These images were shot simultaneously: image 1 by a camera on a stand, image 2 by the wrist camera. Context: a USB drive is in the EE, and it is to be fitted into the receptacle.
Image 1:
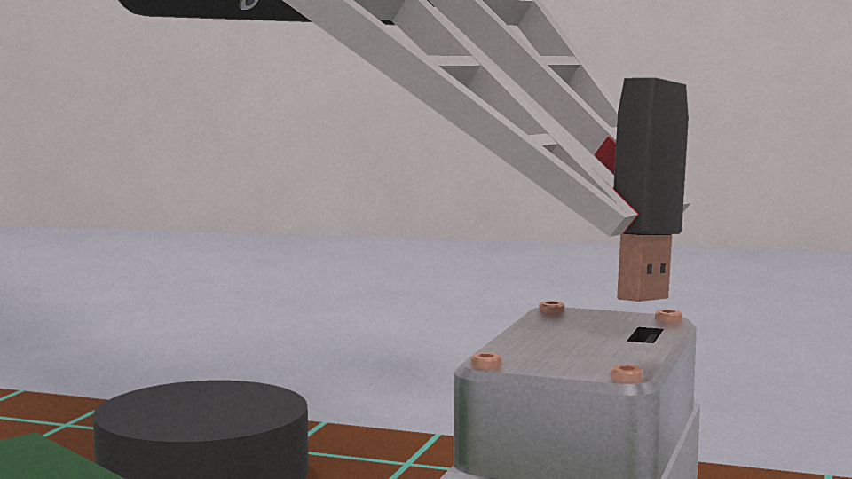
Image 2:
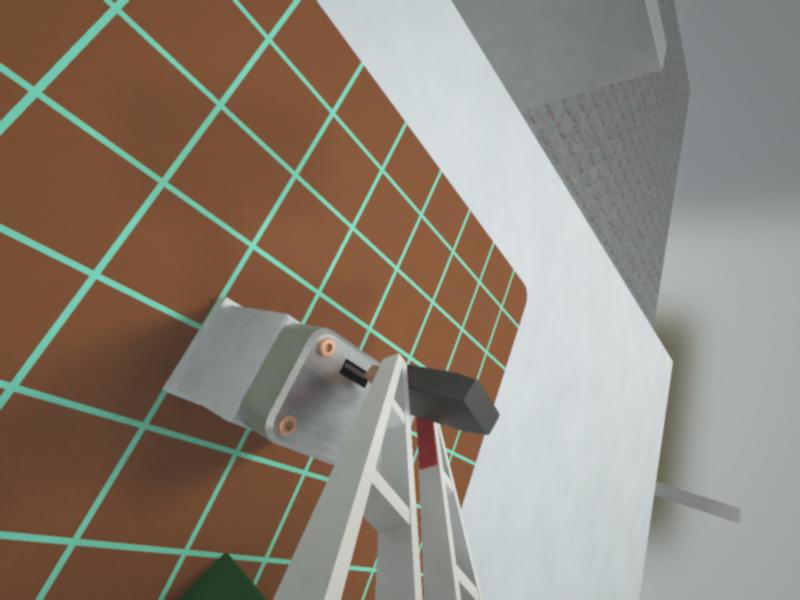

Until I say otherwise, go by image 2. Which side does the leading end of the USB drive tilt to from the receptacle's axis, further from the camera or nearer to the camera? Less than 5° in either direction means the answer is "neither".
further

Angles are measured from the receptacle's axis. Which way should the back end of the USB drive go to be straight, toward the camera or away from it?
Away from the camera, by 6°.

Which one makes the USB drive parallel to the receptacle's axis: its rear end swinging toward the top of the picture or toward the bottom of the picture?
down

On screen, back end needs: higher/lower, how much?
Lower, 2°

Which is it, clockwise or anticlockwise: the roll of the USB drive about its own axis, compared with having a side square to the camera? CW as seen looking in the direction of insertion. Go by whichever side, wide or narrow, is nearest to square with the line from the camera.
clockwise

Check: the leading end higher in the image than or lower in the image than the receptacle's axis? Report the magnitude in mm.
lower, 0.8 mm

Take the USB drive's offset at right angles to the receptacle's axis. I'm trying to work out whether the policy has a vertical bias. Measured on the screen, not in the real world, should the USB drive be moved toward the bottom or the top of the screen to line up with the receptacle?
Top

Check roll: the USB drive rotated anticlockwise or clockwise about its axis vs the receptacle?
clockwise

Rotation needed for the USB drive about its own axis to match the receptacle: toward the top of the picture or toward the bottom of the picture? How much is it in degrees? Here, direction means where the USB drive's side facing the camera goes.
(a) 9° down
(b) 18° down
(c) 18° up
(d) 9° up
b

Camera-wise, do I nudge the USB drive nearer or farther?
nearer

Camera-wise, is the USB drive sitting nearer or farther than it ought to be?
farther
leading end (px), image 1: [643, 299]
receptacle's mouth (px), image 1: [645, 334]
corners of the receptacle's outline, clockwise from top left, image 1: [637, 326], [664, 328], [653, 343], [626, 341]
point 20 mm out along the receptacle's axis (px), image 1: [648, 227]
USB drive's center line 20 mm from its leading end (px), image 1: [649, 188]
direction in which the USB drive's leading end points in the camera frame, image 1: [-0.05, 1.00, 0.04]
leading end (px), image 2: [378, 383]
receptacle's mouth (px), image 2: [355, 373]
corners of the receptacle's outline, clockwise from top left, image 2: [346, 358], [371, 374], [364, 388], [338, 373]
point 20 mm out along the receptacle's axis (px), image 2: [402, 386]
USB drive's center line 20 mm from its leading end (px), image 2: [424, 393]
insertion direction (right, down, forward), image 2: [-0.72, -0.06, 0.69]
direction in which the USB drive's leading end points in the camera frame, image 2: [-0.65, 0.01, 0.76]
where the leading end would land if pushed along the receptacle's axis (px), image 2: [362, 378]
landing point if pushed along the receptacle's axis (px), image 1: [641, 339]

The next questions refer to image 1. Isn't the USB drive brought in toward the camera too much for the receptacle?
Yes
